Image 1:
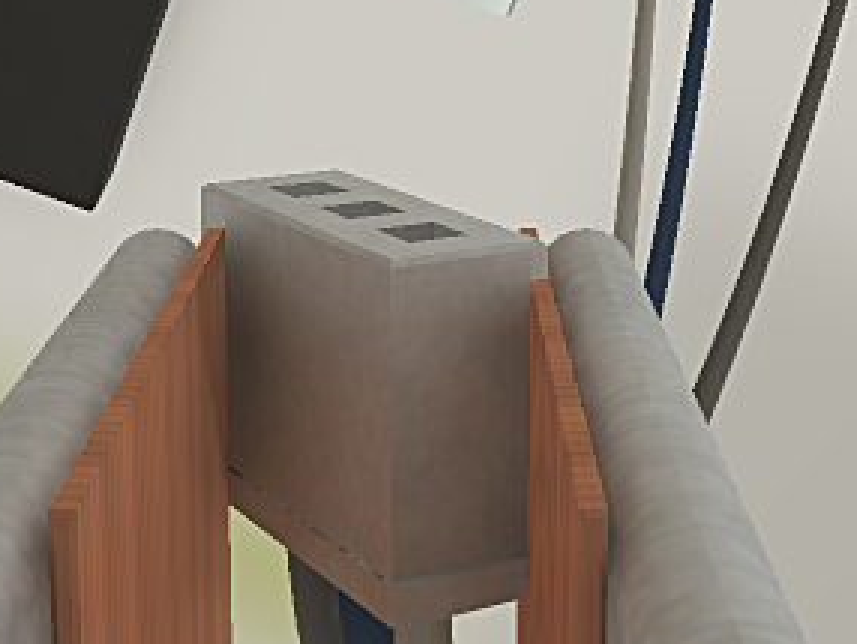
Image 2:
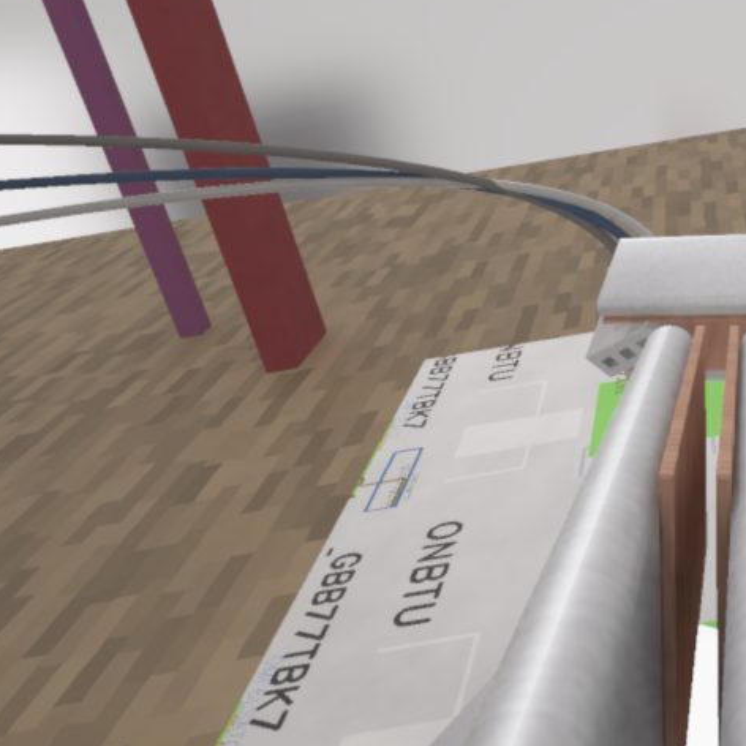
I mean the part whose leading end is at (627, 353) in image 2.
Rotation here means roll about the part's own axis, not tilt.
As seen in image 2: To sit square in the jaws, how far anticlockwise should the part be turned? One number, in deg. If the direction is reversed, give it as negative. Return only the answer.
-31
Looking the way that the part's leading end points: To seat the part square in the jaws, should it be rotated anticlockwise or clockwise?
anticlockwise
